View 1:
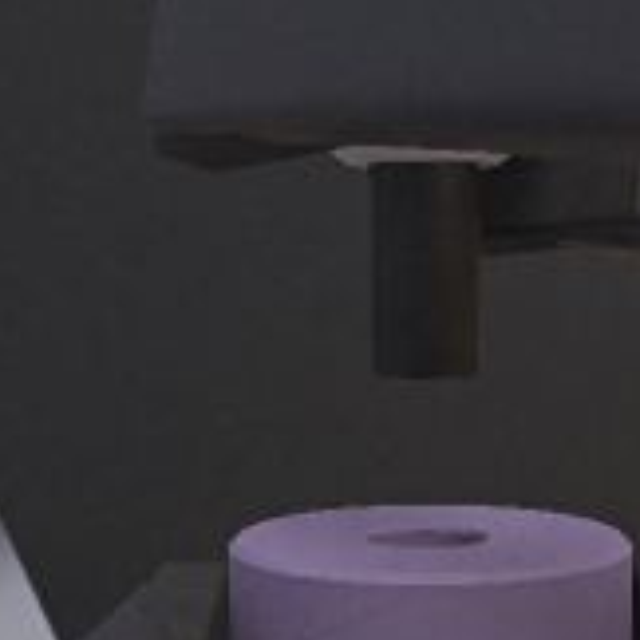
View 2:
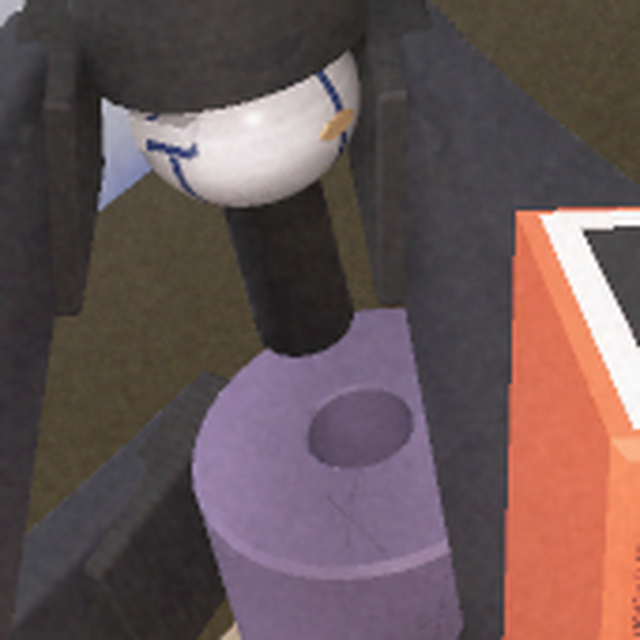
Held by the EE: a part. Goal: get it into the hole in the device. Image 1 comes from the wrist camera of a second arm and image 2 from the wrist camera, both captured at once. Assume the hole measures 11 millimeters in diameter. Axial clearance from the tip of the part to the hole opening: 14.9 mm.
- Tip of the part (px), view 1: [424, 374]
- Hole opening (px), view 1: [425, 535]
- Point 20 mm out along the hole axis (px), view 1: [425, 315]
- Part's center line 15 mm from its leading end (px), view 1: [424, 202]
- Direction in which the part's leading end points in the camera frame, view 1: [0.00, 1.00, 0.10]
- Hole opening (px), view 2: [359, 424]
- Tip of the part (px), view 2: [306, 324]
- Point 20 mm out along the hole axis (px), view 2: [316, 261]
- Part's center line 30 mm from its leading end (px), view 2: [234, 54]
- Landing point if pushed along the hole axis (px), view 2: [339, 446]
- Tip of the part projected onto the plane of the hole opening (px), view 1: [424, 542]

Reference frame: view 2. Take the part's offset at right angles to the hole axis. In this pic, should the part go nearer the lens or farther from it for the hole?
Farther

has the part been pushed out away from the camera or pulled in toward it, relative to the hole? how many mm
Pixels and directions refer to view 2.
pulled in toward the camera, 2.2 mm

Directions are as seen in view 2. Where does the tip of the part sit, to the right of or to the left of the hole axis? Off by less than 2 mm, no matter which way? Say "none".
Left

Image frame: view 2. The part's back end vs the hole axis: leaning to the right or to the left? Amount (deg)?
0°

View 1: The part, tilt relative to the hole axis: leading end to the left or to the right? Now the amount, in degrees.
0°
